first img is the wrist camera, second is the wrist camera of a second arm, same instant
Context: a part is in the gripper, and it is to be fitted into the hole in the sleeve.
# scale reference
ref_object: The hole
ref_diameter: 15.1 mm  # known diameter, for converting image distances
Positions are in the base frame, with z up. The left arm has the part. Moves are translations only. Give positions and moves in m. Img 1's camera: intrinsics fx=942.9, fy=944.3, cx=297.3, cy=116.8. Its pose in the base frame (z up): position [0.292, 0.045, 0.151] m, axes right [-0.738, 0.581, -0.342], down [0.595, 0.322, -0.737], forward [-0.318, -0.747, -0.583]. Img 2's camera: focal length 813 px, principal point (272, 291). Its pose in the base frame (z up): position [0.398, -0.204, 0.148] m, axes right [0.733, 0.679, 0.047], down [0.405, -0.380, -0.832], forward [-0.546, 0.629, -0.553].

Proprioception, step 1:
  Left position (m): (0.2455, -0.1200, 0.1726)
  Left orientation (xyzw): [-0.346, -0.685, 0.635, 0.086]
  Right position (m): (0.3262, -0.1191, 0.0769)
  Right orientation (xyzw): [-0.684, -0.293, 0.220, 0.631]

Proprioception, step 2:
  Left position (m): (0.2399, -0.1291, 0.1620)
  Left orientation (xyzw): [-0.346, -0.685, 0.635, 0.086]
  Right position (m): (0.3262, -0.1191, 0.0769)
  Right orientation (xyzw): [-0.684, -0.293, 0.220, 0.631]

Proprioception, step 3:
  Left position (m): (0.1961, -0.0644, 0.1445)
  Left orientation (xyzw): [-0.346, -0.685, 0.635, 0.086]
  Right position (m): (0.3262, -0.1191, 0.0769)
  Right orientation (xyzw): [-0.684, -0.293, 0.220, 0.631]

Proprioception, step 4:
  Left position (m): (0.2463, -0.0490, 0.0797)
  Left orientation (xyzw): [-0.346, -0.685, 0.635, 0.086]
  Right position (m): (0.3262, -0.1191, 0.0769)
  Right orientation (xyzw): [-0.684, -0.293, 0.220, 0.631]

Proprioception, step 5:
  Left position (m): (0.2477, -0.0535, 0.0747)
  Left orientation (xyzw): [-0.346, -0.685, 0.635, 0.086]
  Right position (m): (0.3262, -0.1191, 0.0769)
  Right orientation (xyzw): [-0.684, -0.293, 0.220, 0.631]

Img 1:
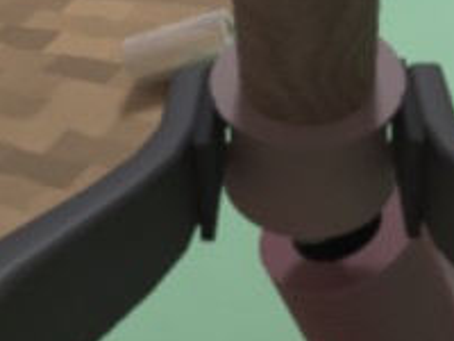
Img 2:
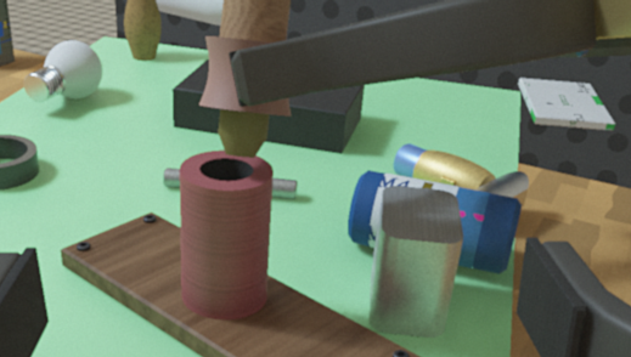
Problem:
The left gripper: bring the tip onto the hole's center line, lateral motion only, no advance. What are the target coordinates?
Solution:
(0.2436, -0.0546, 0.0747)
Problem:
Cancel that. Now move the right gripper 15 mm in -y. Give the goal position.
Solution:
(0.3262, -0.1341, 0.0769)
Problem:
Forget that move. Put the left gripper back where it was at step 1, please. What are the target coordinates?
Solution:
(0.2455, -0.1200, 0.1726)
